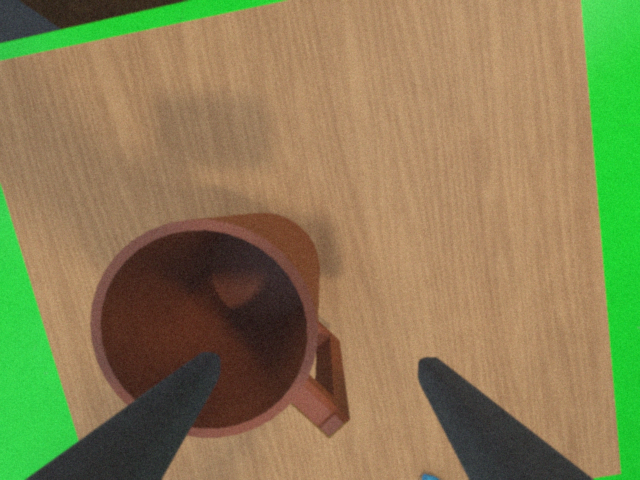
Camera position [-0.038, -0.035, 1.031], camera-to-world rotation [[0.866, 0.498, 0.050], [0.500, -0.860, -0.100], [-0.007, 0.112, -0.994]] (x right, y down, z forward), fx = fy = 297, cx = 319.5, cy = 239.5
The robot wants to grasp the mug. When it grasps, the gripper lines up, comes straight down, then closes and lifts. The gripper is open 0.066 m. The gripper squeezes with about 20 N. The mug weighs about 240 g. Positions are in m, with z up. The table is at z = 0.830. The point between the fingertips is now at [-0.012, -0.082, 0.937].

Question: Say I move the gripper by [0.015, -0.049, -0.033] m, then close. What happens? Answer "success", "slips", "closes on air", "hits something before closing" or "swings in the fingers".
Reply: closes on air

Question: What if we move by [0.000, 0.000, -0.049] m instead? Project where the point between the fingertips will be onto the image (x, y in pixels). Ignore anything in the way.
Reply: [319, 314]

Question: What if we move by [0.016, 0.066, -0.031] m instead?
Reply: [431, 215]

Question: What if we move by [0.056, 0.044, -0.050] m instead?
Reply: [462, 295]

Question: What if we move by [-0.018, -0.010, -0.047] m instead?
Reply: [278, 314]

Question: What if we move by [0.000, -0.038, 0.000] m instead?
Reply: [264, 455]

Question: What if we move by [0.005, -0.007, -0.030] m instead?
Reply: [321, 347]

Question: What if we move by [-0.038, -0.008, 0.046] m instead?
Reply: [108, 440]
